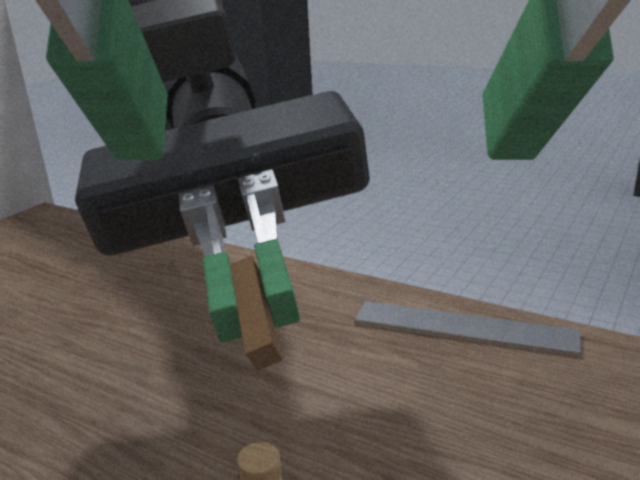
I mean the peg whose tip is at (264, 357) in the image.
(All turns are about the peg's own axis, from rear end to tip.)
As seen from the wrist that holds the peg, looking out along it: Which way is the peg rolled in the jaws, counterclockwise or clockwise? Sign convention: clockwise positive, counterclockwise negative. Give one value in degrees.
11
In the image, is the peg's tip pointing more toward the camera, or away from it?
toward
